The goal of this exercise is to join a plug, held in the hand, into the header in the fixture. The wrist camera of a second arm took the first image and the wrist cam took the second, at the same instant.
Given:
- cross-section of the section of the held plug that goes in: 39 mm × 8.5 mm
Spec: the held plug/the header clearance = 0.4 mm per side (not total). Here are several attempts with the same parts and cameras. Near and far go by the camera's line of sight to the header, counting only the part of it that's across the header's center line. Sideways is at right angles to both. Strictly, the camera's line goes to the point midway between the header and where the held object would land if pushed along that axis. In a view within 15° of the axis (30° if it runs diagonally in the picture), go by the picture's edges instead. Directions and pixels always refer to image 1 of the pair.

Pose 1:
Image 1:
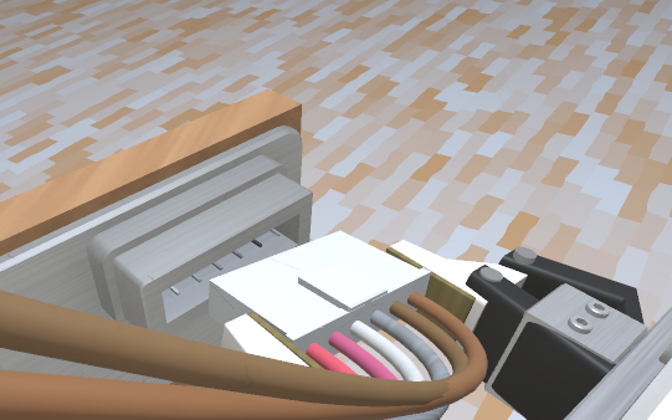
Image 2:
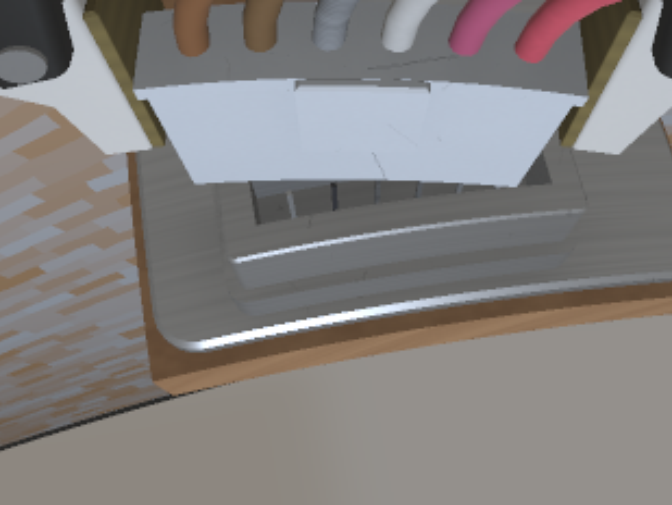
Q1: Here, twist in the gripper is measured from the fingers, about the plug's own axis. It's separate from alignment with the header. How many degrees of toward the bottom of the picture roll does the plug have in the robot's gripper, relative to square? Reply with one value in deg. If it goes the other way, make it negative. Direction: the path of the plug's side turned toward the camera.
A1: 0

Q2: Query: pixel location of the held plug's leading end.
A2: (277, 269)

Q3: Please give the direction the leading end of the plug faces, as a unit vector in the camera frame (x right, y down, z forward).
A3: [-0.63, -0.44, 0.64]

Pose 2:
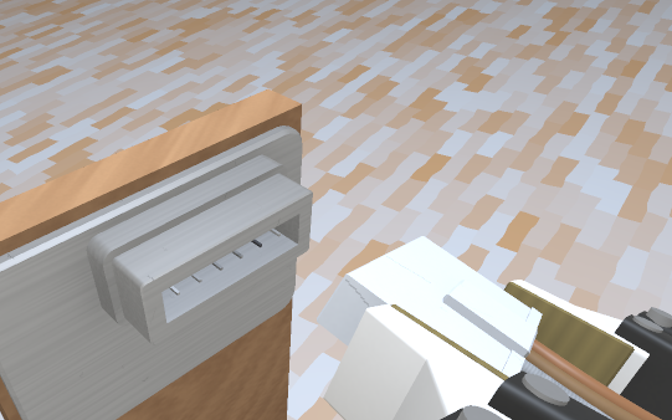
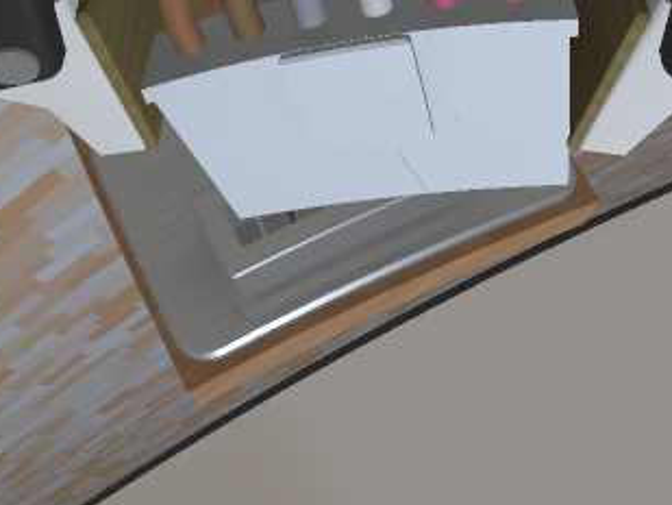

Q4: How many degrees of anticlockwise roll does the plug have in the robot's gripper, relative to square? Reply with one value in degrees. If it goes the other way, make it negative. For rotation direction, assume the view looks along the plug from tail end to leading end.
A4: -1

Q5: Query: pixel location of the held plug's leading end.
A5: (376, 271)

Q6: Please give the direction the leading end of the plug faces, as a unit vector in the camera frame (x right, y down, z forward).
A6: [-0.73, -0.60, 0.32]

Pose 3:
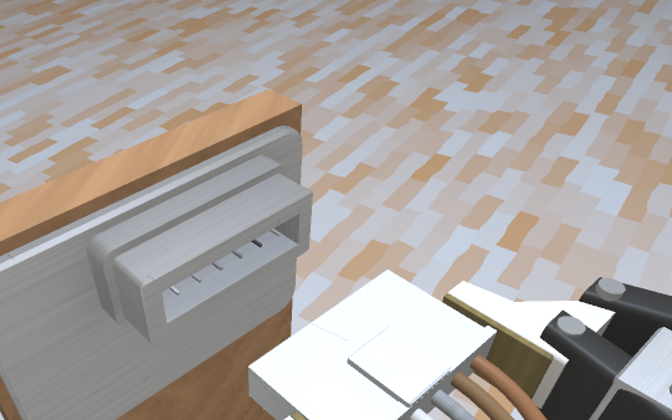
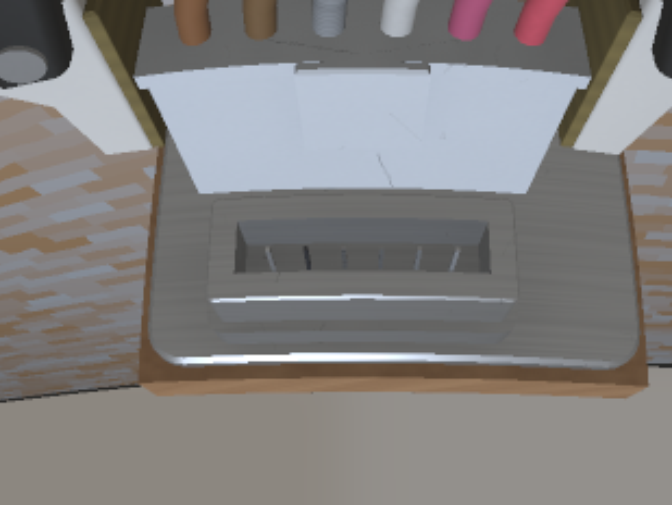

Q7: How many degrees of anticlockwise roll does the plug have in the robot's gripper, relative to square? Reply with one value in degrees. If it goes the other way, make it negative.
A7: 0

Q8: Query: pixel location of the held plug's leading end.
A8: (320, 328)

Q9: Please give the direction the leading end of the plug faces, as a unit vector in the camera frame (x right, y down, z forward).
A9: [-0.64, -0.51, 0.57]

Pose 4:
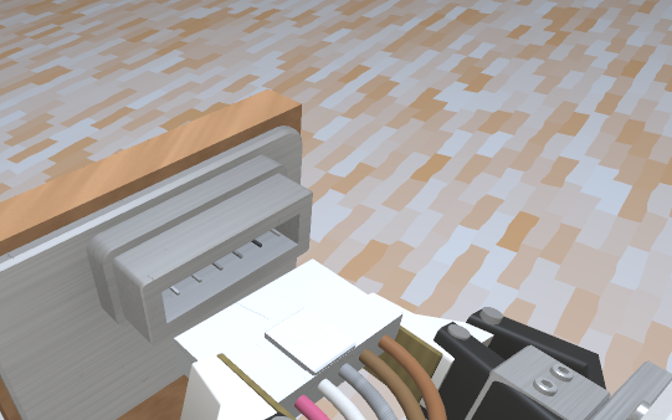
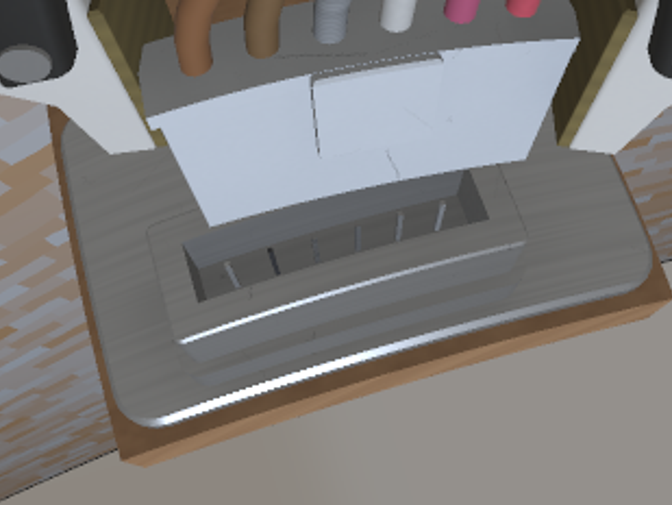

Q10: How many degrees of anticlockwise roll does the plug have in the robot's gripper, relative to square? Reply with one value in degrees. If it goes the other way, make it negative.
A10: 14

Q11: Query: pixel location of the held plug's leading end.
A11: (247, 309)

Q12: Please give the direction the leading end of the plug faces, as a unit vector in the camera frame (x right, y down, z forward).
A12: [-0.64, -0.51, 0.57]

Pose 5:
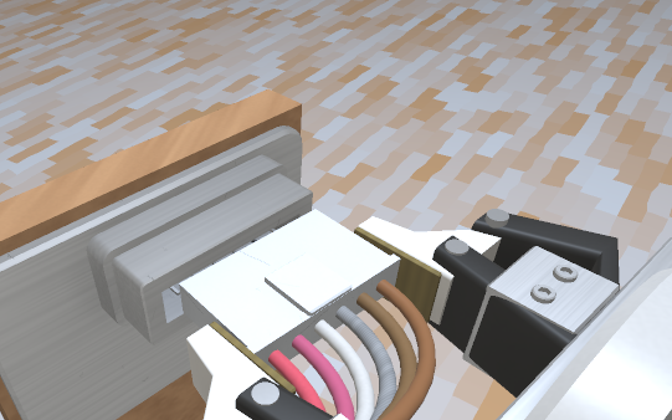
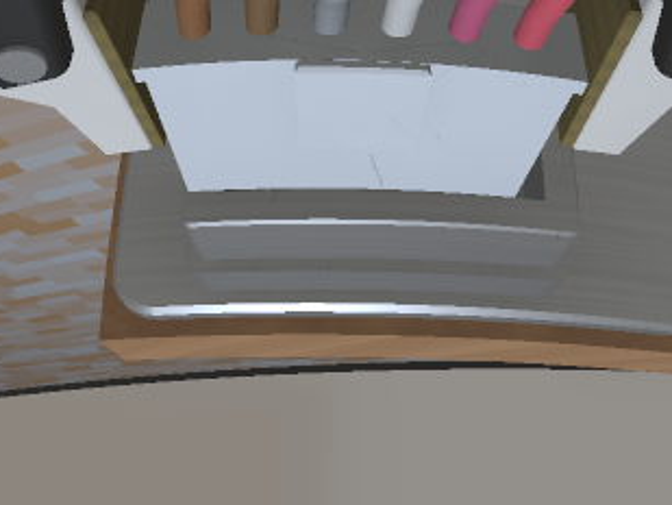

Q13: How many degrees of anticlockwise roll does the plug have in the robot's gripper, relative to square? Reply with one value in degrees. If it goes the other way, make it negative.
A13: 0

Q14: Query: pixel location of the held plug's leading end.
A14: (250, 257)

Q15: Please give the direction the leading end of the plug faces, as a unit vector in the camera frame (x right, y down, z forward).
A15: [-0.61, -0.53, 0.58]

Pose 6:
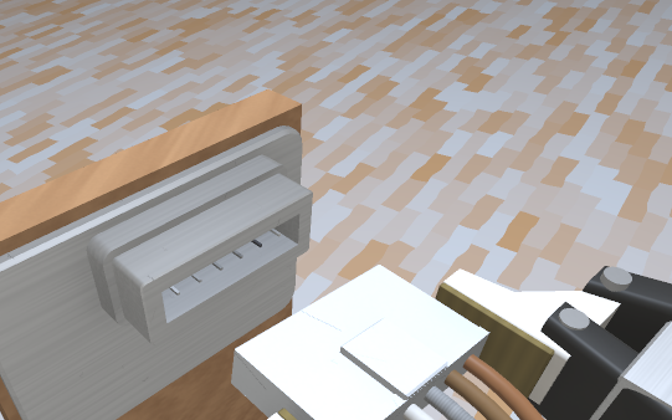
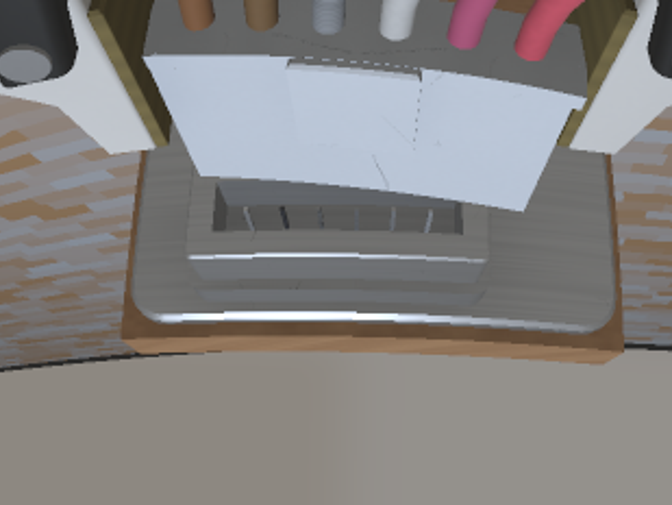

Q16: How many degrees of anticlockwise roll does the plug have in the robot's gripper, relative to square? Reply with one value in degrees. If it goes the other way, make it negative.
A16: -8

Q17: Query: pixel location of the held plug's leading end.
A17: (309, 318)

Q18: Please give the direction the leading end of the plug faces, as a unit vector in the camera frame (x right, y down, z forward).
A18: [-0.65, -0.53, 0.54]
